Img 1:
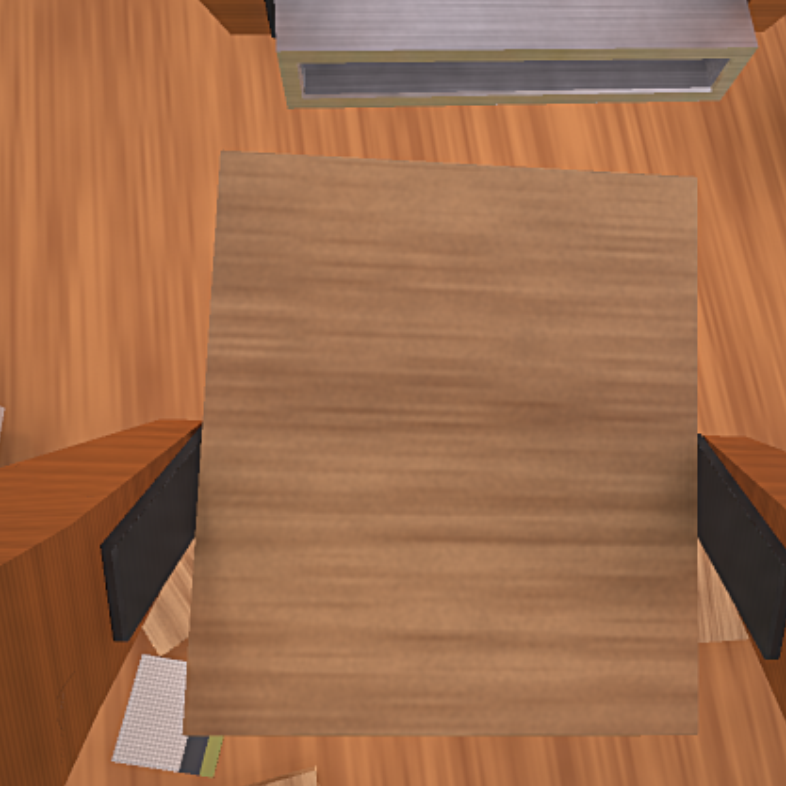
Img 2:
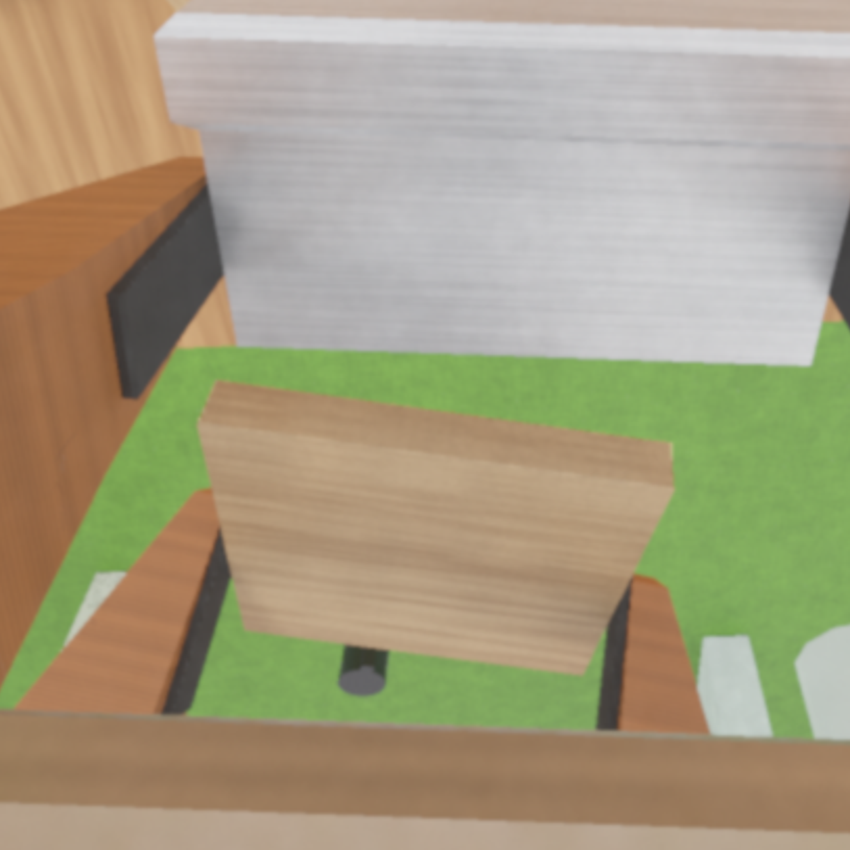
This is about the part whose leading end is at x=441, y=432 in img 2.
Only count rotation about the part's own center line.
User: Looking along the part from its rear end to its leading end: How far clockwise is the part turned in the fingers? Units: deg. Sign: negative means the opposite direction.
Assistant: +3.6
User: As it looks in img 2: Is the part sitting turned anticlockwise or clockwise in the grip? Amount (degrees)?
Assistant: anticlockwise, 3.6 degrees
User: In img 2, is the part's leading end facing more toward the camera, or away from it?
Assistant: toward
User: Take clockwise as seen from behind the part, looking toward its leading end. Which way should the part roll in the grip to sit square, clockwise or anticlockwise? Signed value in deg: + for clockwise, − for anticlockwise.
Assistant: -3.6
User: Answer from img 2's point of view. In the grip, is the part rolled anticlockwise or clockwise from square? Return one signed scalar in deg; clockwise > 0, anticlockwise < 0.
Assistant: -3.6
